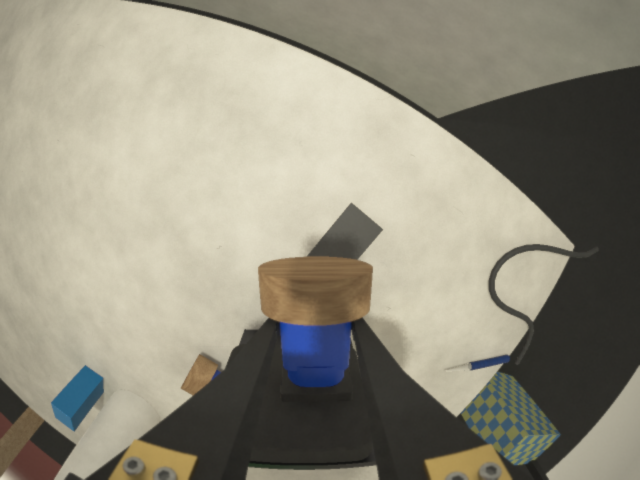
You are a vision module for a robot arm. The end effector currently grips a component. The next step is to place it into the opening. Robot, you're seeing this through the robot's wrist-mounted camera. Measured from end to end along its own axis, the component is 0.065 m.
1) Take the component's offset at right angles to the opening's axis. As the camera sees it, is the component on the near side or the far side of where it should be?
the near side

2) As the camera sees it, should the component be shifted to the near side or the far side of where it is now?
the far side

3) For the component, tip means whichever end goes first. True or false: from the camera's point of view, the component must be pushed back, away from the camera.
True
